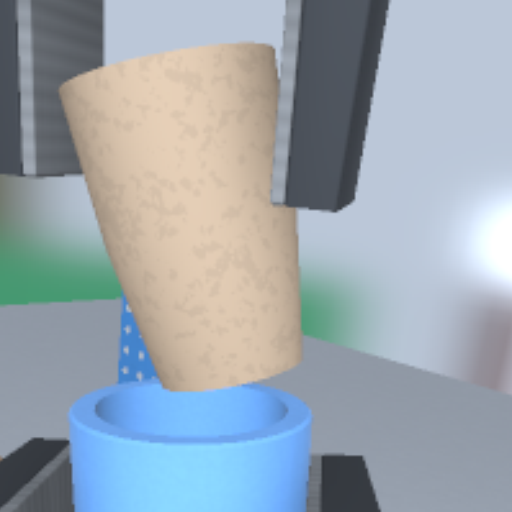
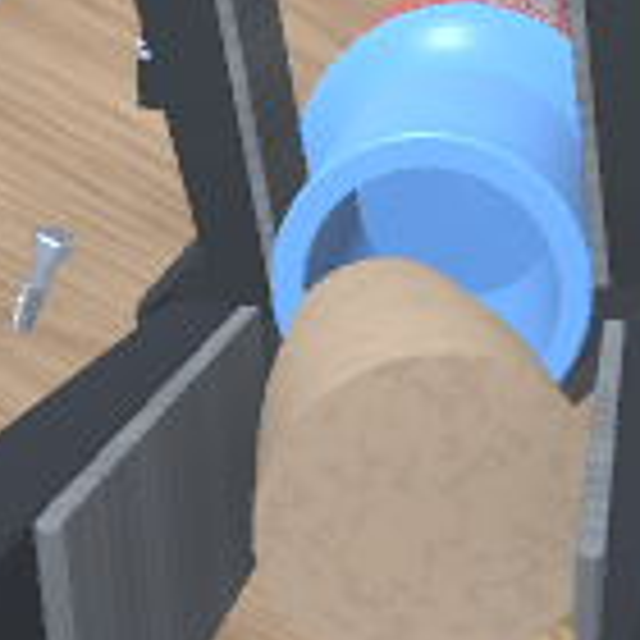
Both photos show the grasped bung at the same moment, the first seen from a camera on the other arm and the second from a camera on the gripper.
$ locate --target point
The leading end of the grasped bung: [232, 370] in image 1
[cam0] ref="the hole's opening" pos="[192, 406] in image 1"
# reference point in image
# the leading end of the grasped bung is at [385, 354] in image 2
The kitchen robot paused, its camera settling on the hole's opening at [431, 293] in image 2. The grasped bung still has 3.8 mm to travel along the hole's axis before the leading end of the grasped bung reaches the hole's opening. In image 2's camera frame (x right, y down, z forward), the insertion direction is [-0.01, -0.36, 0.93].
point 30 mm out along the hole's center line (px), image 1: [191, 142]
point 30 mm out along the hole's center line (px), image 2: [391, 425]
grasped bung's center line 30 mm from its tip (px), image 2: [428, 495]
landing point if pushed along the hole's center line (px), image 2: [390, 339]
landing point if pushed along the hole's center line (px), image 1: [232, 399]
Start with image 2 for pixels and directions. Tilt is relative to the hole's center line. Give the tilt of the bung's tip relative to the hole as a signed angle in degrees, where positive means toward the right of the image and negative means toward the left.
-12°
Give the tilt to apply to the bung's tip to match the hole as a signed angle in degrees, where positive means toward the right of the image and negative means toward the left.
+12°
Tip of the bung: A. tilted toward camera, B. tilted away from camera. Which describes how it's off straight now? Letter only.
B
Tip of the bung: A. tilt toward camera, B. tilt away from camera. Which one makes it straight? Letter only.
A
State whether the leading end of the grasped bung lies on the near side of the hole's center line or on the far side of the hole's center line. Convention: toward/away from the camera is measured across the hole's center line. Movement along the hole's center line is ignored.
far side
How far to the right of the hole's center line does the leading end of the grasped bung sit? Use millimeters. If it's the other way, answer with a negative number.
-2.2
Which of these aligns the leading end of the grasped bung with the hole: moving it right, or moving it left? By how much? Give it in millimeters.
right, 2.2 mm
